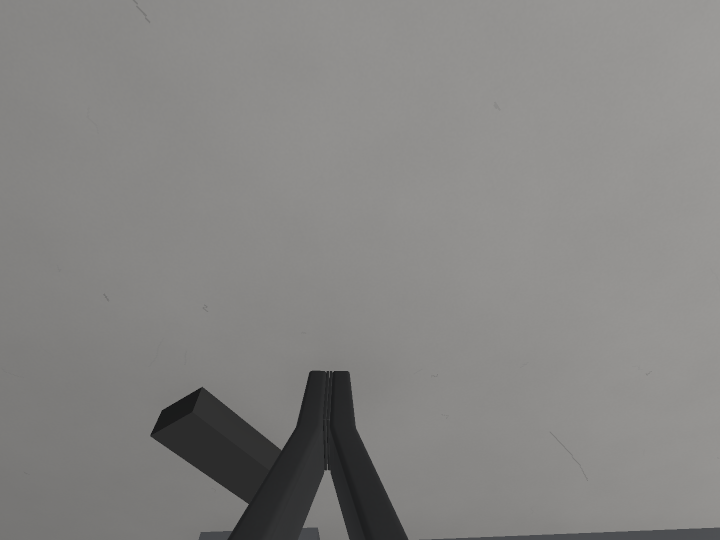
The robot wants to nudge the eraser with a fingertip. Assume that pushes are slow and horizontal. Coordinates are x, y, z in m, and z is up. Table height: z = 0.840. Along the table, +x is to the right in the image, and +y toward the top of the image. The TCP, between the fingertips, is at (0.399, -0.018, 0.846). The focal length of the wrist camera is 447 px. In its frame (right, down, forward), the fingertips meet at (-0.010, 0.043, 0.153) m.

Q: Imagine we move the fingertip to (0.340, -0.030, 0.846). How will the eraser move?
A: It slides, and turns counterclockwise by about 45° (seen from above).

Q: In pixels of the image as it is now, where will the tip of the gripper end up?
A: (164, 421)

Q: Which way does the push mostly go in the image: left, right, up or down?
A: left
